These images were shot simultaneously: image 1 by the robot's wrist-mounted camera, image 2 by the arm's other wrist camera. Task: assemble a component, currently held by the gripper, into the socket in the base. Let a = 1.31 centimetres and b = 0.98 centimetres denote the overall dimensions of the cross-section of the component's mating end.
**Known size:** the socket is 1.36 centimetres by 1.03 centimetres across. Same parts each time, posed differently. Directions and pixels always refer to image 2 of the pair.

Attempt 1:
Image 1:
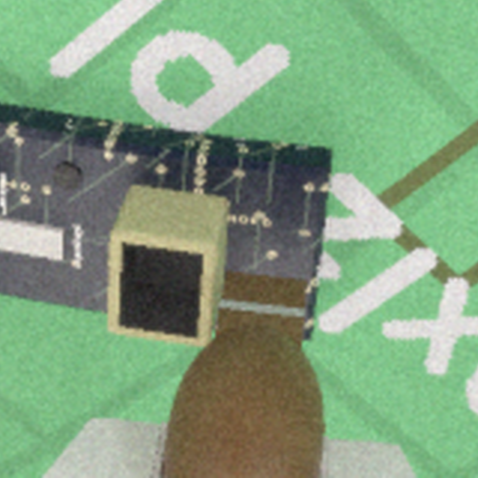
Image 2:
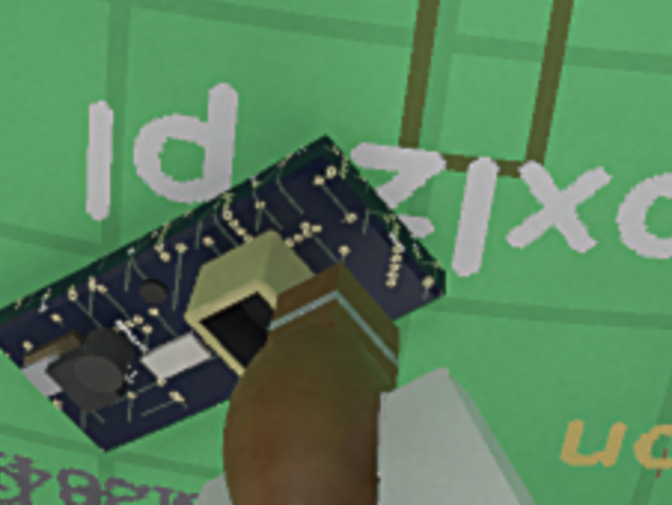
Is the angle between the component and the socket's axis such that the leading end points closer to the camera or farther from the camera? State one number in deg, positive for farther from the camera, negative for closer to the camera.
2
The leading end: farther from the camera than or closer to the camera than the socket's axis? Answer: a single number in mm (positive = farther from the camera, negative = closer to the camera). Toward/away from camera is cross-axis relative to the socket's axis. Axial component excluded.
-9
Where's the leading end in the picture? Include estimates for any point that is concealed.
x=339, y=310

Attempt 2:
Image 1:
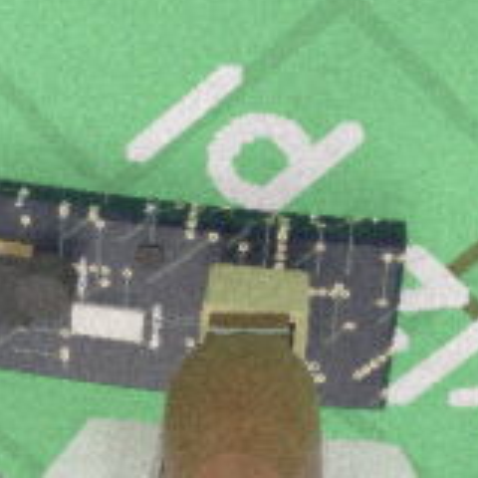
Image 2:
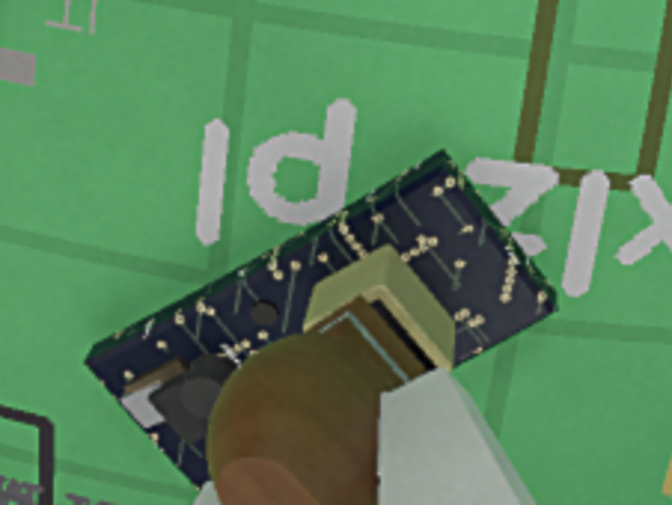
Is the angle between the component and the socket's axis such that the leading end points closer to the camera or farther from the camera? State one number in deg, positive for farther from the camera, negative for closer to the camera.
8
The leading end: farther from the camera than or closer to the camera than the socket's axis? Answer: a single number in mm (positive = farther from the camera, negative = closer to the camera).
-2
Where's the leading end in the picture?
x=364, y=348

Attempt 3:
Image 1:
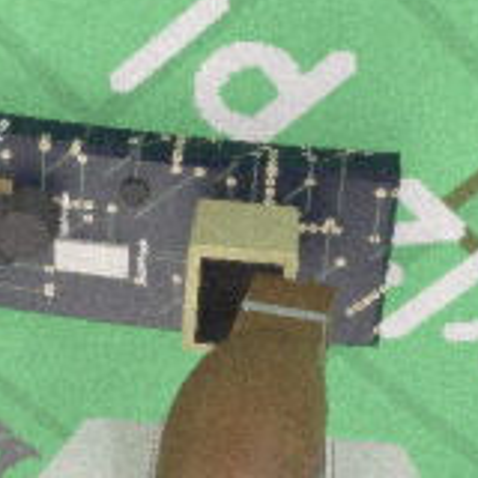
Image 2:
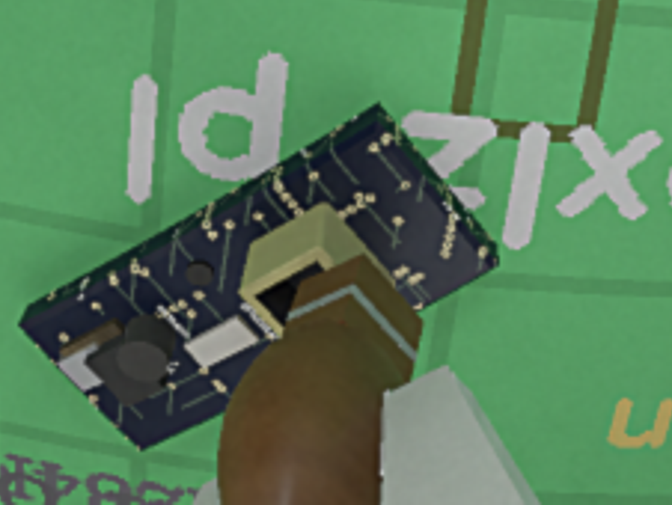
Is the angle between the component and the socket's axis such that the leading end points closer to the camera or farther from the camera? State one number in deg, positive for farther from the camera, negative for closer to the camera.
-6
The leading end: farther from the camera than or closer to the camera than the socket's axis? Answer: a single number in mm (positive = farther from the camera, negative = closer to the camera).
-4
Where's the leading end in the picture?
x=363, y=299
